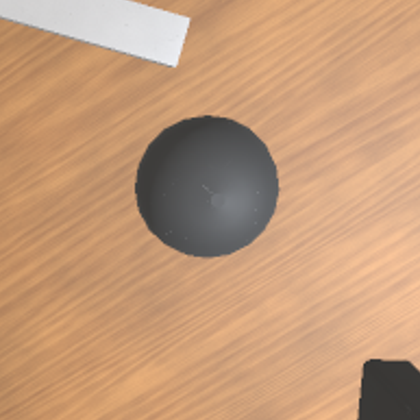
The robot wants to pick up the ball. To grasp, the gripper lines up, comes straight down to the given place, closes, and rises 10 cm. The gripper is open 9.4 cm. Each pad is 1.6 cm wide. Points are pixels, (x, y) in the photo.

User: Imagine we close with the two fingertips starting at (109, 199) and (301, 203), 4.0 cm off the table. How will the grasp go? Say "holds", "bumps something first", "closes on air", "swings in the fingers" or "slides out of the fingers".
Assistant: holds
